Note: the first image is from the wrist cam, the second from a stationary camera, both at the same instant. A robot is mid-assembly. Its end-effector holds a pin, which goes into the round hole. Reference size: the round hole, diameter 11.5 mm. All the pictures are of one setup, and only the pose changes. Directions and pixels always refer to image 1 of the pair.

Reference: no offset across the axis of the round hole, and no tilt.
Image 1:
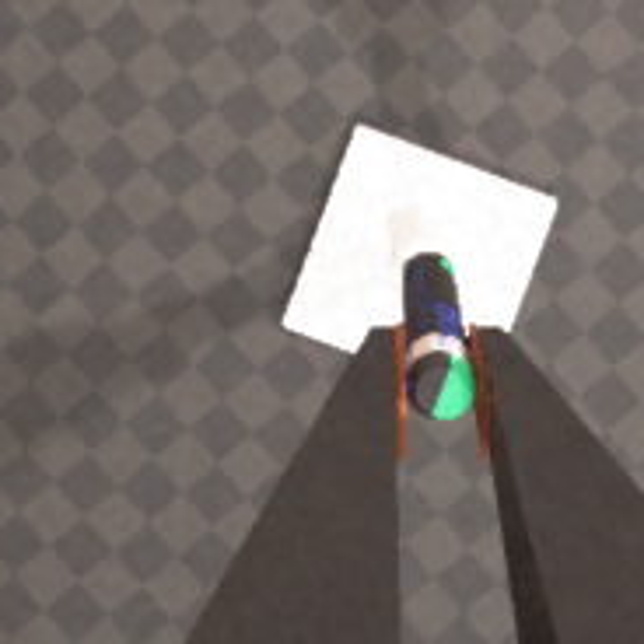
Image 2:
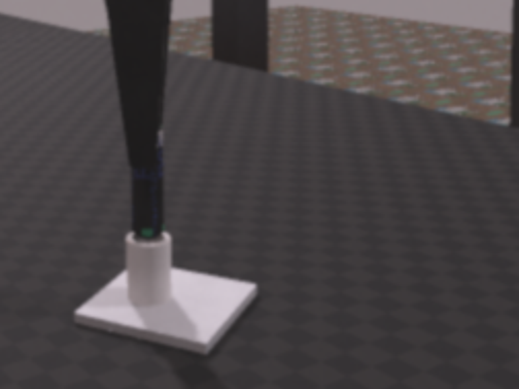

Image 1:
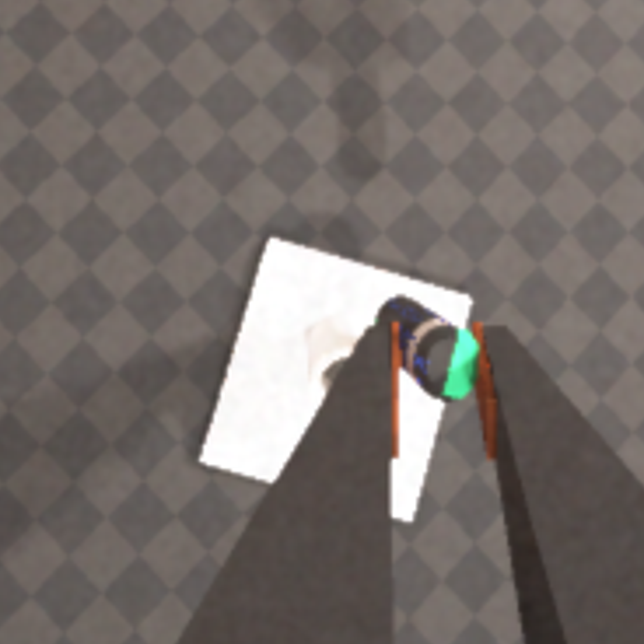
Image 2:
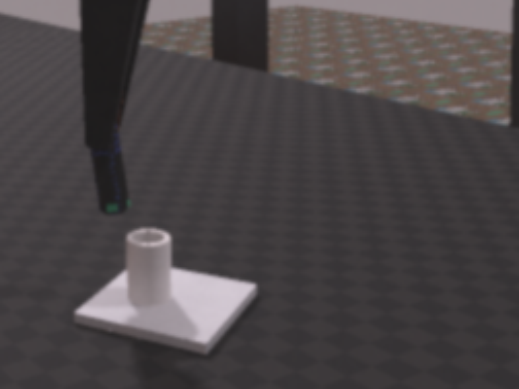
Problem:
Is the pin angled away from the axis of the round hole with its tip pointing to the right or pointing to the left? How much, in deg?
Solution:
8 deg left
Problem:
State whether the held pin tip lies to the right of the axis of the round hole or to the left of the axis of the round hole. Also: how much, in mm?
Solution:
12.7 mm right
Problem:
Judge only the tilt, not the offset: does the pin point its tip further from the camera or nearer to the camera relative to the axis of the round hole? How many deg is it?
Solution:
8 deg further
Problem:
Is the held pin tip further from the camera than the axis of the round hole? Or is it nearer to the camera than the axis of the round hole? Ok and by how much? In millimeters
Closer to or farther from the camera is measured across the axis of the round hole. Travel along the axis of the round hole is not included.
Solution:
10.6 mm nearer
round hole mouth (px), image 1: [346, 387]

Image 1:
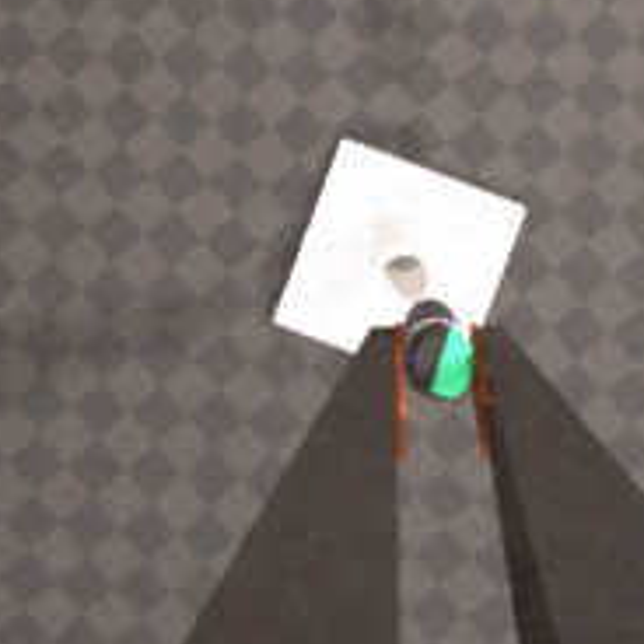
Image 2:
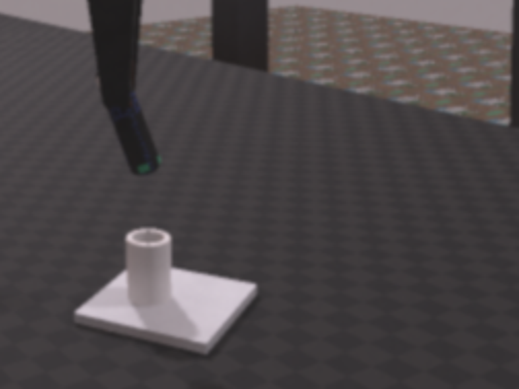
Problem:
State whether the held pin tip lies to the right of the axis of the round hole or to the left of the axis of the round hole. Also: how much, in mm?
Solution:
4.7 mm right
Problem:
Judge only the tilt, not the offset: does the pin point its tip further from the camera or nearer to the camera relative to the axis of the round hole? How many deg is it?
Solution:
19 deg further
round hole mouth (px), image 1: [404, 279]

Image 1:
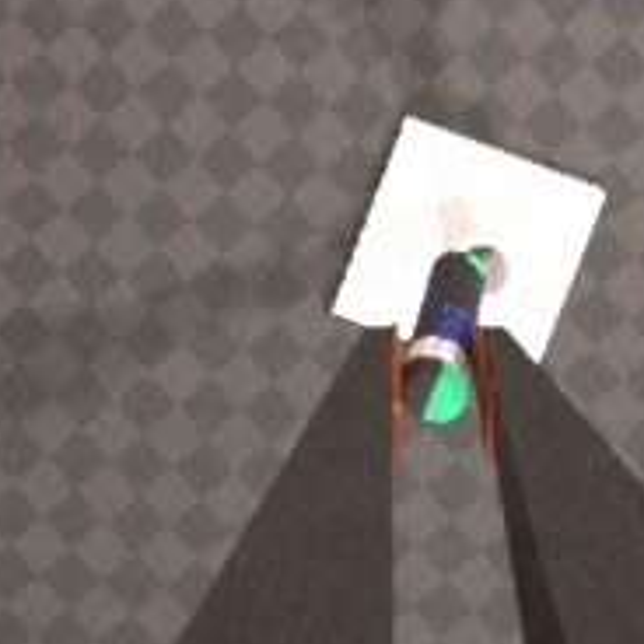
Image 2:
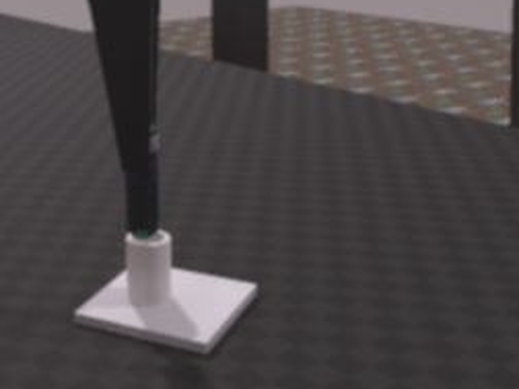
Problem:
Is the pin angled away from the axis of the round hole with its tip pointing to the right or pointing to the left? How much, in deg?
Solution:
11 deg right
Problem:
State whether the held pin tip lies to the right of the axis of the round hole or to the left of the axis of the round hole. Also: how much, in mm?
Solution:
4.9 mm left
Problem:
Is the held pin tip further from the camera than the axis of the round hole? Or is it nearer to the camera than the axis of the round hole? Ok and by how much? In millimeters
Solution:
2.3 mm nearer
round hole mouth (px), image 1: [482, 271]

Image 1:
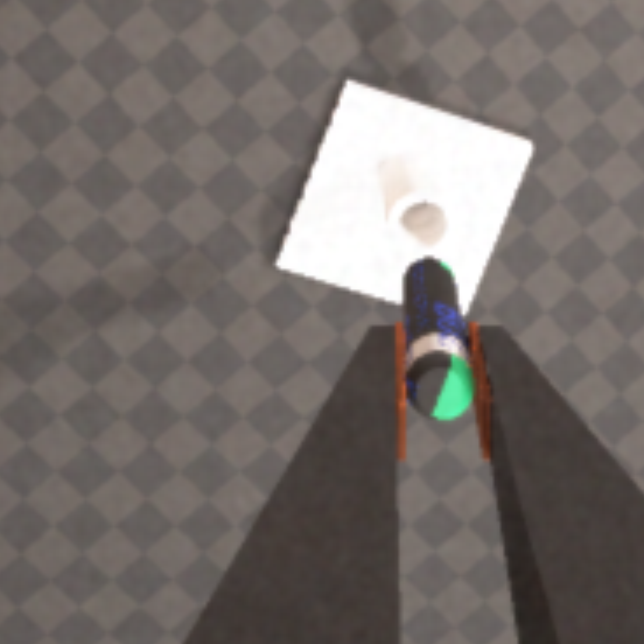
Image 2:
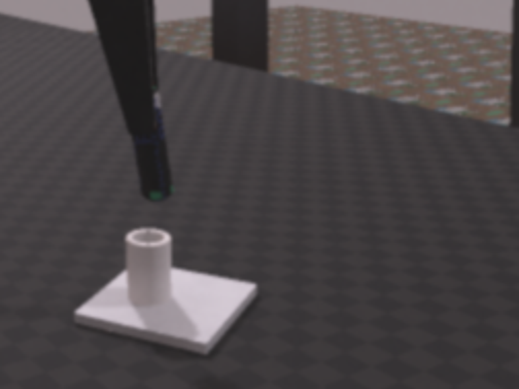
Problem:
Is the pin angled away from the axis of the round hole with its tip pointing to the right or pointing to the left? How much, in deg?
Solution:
4 deg right
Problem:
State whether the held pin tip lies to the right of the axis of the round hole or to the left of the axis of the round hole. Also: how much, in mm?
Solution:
1.8 mm left
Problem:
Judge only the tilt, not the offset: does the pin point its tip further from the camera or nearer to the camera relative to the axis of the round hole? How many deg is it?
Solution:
8 deg further
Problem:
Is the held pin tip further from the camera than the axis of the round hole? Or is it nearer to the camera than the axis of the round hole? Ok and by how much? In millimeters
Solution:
3.3 mm further
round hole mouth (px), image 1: [422, 225]

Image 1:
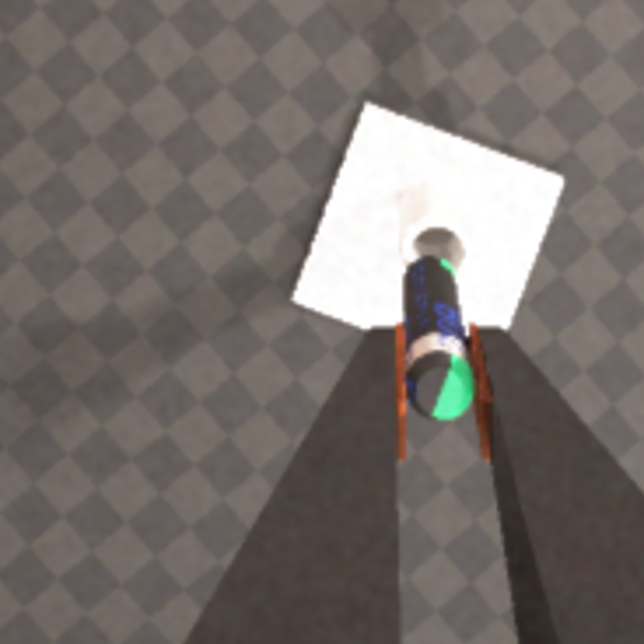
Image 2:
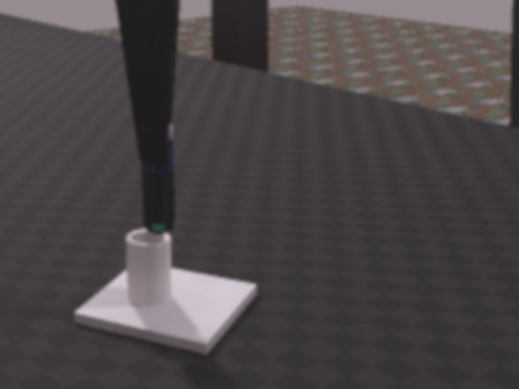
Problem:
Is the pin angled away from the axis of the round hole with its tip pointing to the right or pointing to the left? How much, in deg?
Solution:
0 deg
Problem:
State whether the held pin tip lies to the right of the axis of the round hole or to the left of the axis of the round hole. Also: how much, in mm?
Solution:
2.3 mm left
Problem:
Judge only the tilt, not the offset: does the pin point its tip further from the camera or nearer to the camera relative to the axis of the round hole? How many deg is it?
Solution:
1 deg further
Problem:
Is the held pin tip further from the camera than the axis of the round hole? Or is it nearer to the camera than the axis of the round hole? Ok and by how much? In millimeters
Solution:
3.7 mm further
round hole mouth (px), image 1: [437, 253]
